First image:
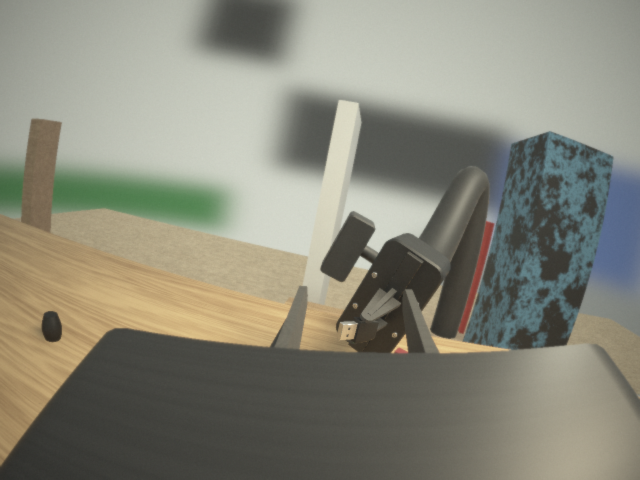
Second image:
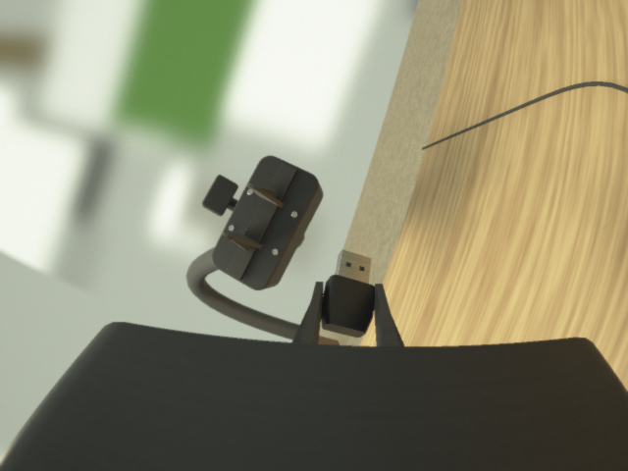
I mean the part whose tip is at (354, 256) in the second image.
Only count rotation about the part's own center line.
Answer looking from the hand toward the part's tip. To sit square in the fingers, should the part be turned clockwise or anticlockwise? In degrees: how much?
Anticlockwise, 18 deg
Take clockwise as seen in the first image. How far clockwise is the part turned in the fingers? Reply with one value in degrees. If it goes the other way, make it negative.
-18
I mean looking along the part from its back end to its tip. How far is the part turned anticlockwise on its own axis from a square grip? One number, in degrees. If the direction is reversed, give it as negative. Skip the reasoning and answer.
-18
